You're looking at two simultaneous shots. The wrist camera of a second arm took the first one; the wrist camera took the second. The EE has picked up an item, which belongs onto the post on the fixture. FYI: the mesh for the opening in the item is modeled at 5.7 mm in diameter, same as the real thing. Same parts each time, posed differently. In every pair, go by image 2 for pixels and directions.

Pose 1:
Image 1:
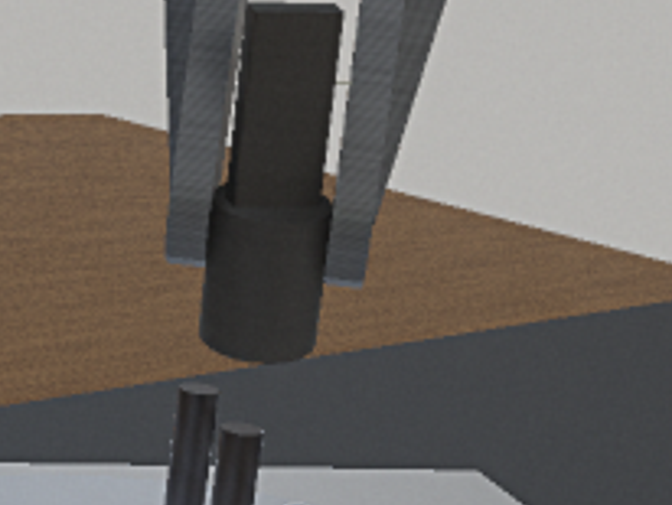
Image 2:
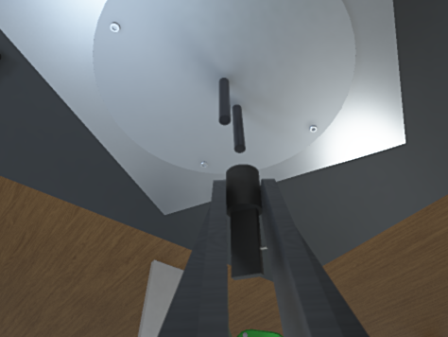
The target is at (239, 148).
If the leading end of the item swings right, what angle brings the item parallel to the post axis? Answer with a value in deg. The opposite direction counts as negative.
-1
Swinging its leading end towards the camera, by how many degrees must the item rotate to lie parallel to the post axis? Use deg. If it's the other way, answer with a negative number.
-11
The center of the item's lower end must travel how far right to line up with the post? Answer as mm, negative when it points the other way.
-0.2
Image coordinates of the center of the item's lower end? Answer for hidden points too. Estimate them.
(242, 173)
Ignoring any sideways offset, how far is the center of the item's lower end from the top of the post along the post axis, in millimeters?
12.5 mm

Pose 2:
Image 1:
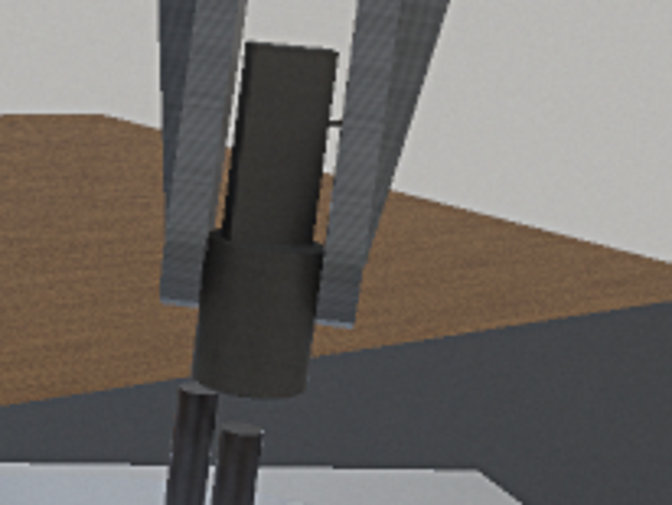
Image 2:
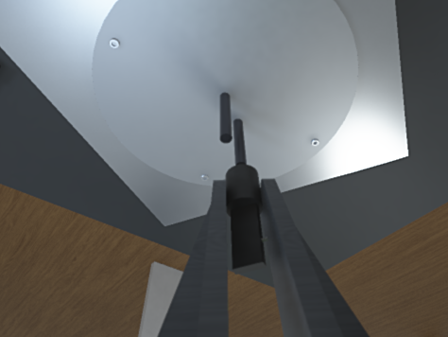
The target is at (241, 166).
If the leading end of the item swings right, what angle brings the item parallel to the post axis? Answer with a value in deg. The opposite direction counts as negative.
0
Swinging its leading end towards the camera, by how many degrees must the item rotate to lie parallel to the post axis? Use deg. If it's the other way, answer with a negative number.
0
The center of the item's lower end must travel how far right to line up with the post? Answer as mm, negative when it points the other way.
0.0
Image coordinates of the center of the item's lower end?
(241, 175)
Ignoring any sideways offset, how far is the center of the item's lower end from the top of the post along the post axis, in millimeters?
5.9 mm

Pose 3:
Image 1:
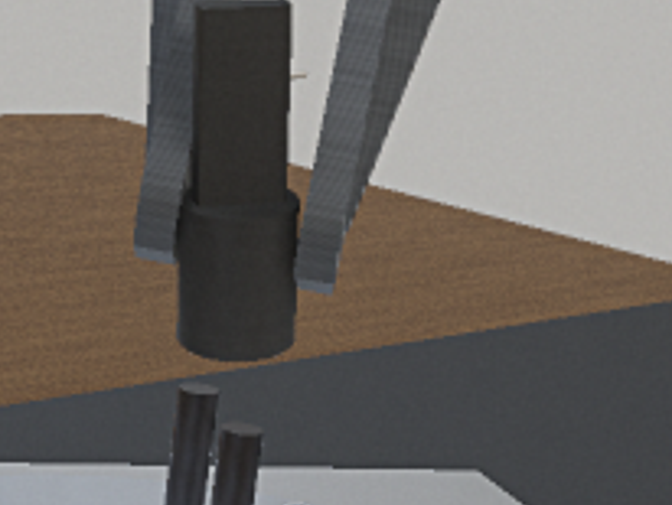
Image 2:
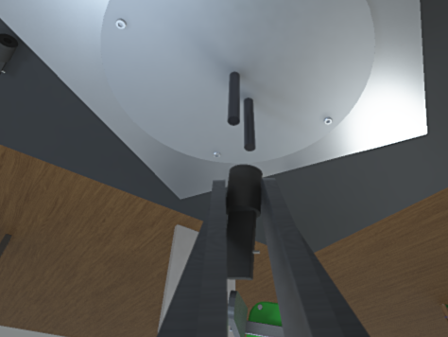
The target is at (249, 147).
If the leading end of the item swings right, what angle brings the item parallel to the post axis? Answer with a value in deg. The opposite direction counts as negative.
-5
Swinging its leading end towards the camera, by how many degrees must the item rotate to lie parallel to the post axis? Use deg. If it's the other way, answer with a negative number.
-10
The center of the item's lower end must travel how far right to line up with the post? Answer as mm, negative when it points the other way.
2.1
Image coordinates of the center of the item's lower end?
(245, 172)
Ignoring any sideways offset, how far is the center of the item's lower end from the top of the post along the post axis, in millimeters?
12.1 mm

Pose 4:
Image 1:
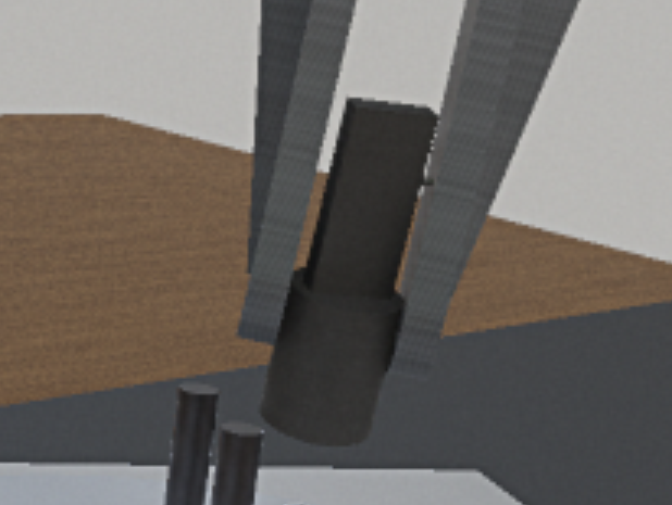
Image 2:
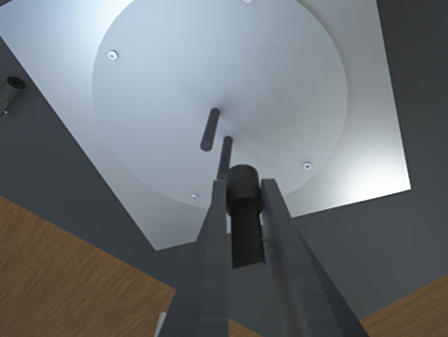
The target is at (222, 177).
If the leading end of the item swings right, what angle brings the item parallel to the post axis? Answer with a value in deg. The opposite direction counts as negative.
6
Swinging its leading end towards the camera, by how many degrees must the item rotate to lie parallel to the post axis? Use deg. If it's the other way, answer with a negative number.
-8
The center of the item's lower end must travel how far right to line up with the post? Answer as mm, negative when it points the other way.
-8.7
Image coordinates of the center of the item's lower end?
(241, 175)
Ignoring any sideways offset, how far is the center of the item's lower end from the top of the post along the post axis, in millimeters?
1.4 mm
